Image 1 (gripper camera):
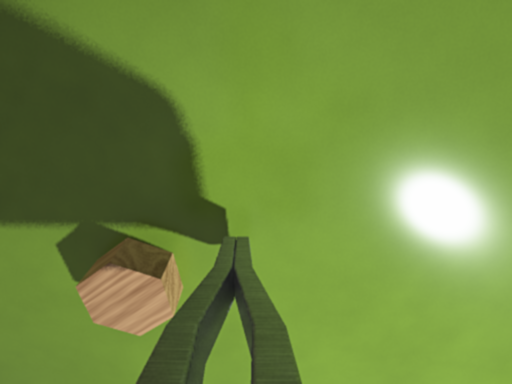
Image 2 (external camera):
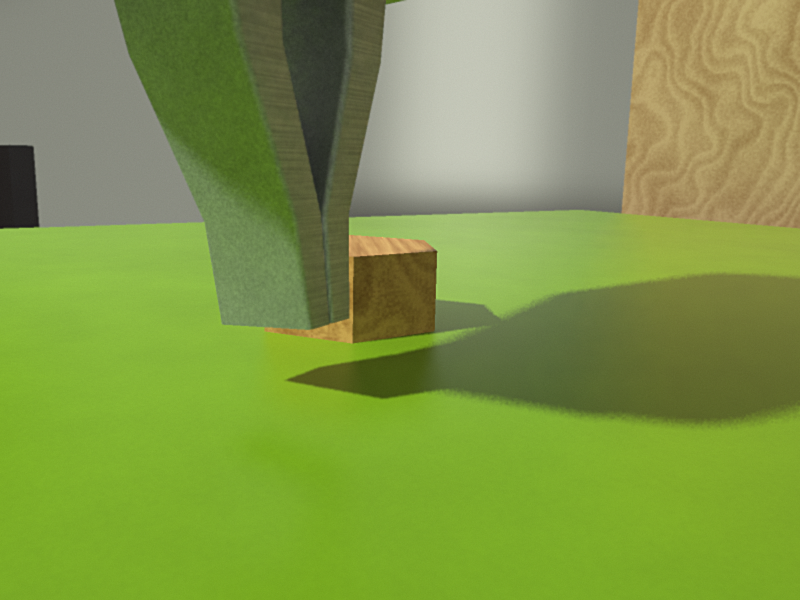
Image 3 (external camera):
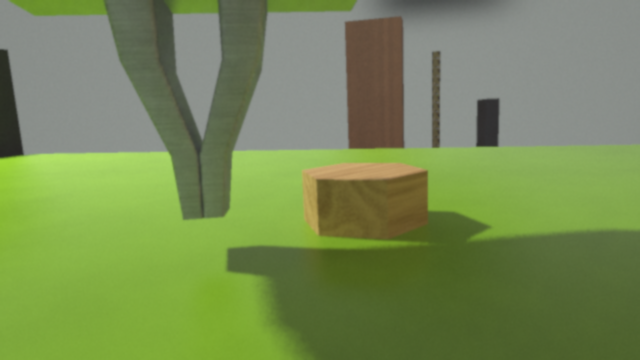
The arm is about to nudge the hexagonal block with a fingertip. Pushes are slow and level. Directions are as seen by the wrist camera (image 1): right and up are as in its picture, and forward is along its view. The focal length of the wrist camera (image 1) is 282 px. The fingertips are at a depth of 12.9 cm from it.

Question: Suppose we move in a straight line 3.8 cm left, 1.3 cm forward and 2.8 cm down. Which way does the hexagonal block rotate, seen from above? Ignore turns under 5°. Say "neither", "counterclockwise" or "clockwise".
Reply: clockwise

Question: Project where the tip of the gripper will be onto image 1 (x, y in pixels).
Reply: (164, 302)
